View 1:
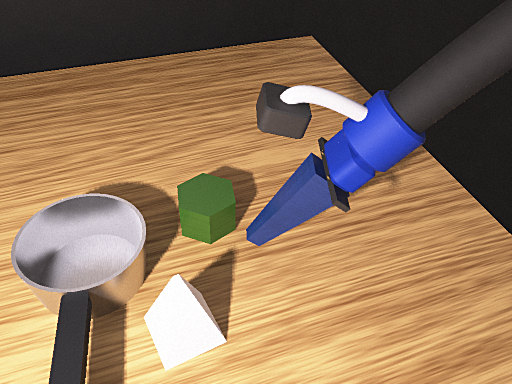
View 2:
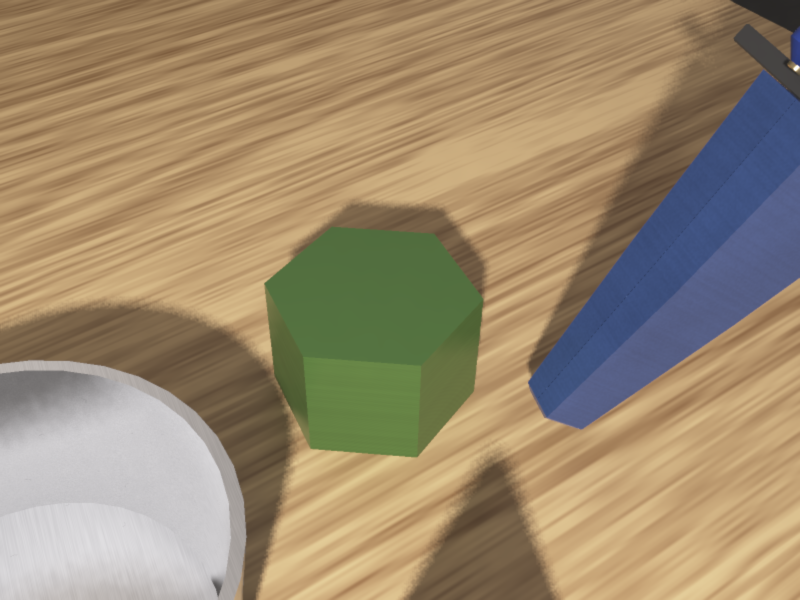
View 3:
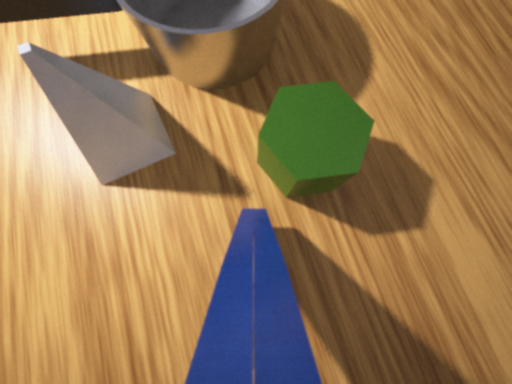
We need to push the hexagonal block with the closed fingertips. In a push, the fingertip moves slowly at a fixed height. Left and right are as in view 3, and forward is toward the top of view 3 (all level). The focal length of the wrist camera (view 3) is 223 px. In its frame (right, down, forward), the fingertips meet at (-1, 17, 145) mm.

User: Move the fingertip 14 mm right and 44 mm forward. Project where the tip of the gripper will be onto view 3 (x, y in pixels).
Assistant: (274, 156)

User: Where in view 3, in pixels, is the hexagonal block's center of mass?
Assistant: (308, 144)

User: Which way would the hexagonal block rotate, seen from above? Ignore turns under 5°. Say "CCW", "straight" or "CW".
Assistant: CW
